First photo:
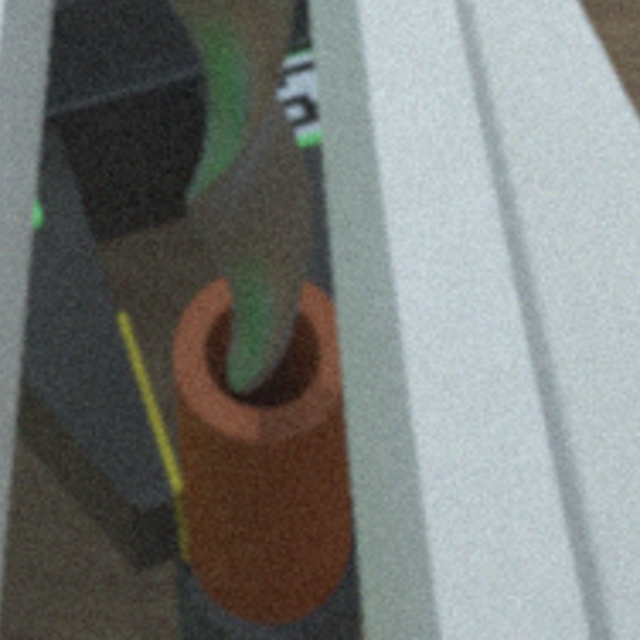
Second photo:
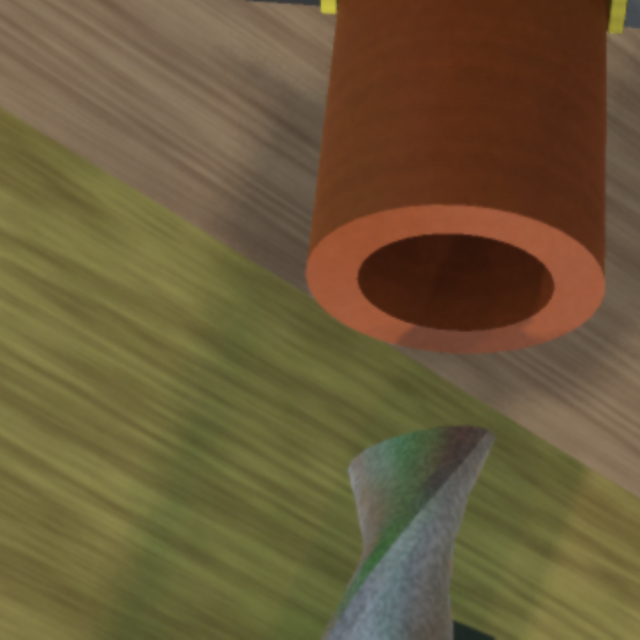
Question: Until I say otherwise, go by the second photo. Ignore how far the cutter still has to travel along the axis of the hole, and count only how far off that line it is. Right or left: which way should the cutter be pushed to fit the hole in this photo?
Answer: It should be pushed to the right.
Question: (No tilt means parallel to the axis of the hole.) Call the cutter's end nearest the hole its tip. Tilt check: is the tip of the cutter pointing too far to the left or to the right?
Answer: right
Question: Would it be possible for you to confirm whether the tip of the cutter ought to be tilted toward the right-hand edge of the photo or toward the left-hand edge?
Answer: It ought to be tilted toward the left-hand edge.
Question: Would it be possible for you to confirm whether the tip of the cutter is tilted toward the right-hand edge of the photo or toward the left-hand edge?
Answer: It is tilted toward the right-hand edge.
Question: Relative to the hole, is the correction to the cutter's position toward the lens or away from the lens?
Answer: Toward the lens
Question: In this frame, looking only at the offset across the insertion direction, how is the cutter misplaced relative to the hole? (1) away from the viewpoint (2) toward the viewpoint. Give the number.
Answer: 1
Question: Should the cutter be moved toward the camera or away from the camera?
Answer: toward the camera
